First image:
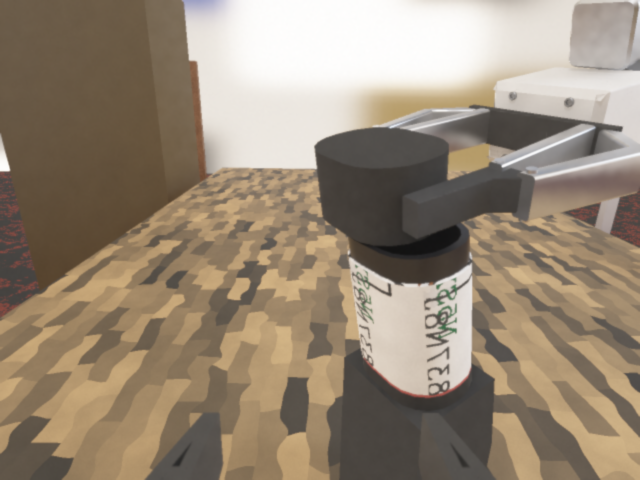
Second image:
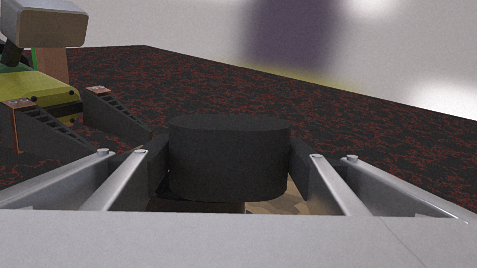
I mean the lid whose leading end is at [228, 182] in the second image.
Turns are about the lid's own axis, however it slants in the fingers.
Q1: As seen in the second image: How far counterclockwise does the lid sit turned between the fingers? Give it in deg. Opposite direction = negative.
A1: 1.7
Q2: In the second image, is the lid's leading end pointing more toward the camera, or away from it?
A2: away
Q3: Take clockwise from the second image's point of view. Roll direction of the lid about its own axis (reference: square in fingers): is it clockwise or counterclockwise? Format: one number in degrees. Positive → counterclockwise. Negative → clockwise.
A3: 1.7
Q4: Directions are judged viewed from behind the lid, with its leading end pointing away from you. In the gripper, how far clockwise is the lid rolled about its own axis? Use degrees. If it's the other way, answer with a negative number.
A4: -1.7
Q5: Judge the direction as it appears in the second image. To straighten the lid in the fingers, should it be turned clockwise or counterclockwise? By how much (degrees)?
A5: clockwise, 1.7°
